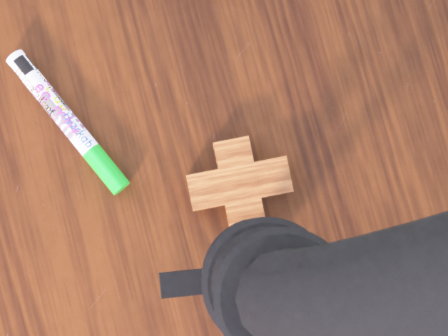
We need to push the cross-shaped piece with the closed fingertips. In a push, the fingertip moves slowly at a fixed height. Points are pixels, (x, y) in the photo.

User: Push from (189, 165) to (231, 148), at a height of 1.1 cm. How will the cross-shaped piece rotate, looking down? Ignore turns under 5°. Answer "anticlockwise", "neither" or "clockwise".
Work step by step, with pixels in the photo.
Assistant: In the photo, it goes mostly right.
The center of mass is at (239, 183).
The push's line passes above the center of mass.
Pushing right, above the center of mass, turns it clockwise.
Answer: clockwise
